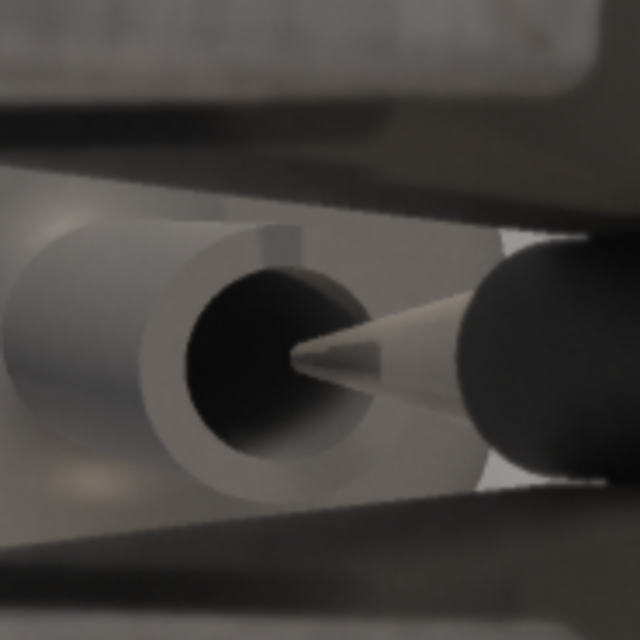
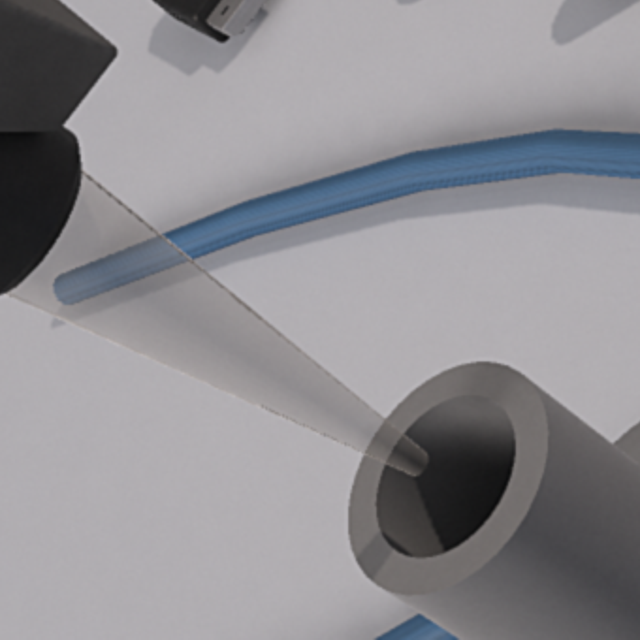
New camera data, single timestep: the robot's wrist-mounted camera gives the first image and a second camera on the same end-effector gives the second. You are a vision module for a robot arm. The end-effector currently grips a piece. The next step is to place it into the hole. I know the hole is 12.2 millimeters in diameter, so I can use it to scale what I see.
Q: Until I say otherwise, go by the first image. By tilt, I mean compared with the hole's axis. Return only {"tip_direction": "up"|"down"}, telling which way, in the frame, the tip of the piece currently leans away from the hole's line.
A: {"tip_direction": "down"}
